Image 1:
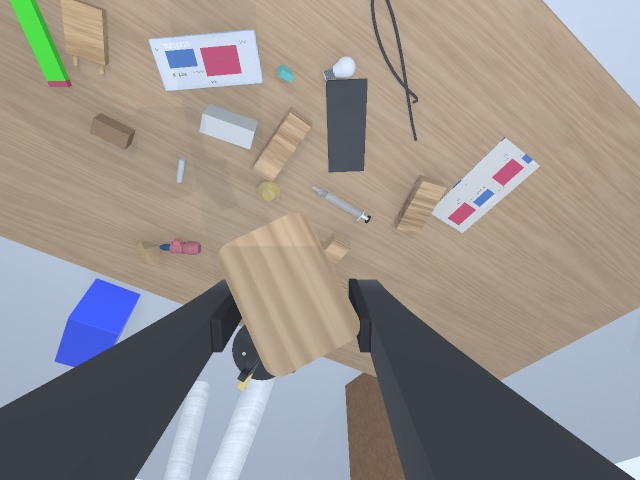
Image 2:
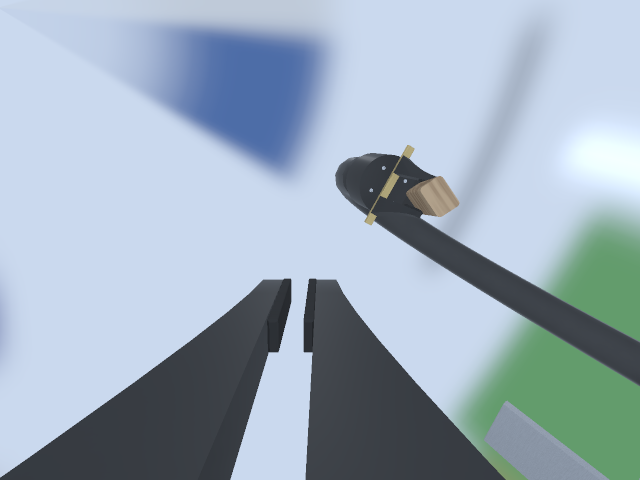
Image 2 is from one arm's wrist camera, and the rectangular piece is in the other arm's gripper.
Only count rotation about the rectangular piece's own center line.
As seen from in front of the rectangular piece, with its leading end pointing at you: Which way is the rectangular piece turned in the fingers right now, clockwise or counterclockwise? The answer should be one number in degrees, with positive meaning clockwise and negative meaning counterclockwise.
27
